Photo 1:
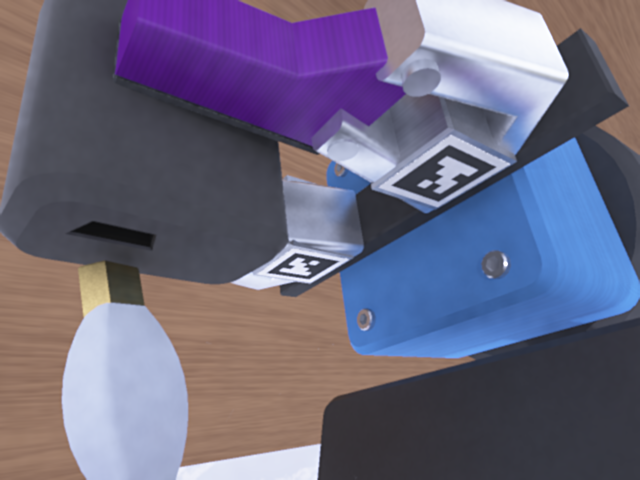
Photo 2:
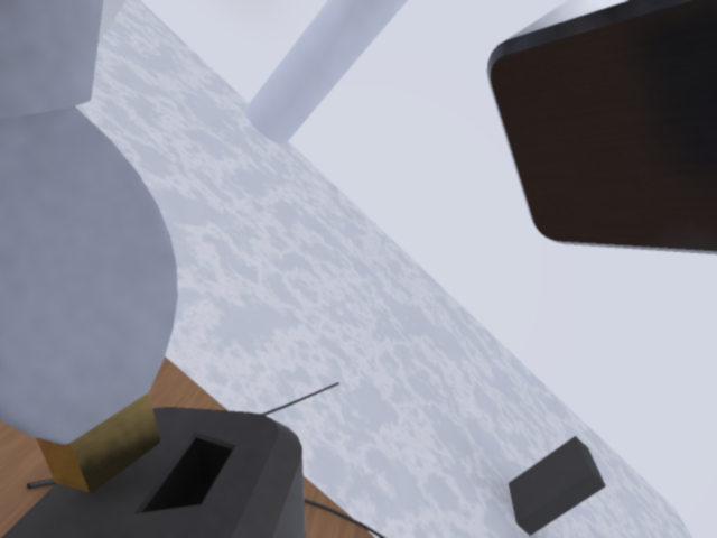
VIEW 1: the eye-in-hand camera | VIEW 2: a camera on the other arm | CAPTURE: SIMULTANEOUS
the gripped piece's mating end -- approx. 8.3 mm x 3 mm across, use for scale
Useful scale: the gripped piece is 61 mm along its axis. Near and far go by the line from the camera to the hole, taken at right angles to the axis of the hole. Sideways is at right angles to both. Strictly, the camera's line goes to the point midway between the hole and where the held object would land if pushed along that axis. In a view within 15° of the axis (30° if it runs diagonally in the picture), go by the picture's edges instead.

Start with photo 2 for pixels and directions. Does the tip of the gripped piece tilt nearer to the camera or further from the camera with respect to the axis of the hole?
further

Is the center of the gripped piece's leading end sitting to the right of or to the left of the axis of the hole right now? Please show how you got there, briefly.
Tip at [117, 459], hole at [193, 470]
Gap along the axis ≈ 1.8 mm
Pushed straight in, it lands at [120, 477]
Its miss has a component of 74.5 px to the left
Scale that way ≈ 13.32 px/mm
Offset = 74.5 / 13.32 = 5.6 mm
So: left

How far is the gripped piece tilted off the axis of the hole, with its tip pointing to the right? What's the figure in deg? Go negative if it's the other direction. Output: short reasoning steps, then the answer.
Tip at [117, 459]
20 mm back along its center line: [40, 232]
If it were straight, that would be at [78, 215]
The difference has a component of 34.5 px to the left
At about 17.33 px/mm, that's 34.5 / 17.33 = 2.0 mm
Its tail end leans asin(2.0 / 20) = 6° that way, so its tip points to the right
So: 6

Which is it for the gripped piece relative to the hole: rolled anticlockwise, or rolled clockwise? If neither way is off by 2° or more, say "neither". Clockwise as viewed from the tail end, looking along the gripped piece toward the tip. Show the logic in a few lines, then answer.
Across its tip, its midline runs from [67, 494] to [160, 428]
Matched to the hole, that would run from [87, 502] to [142, 422]
So it's rolled about 28° clockwise
So: clockwise
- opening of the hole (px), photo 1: [118, 235]
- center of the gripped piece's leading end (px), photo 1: [112, 267]
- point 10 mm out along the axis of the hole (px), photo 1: [112, 316]
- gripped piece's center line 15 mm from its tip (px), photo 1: [129, 385]
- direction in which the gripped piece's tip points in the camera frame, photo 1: [-0.27, -0.92, 0.28]
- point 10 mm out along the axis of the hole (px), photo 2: [181, 362]
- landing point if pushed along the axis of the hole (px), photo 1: [113, 254]
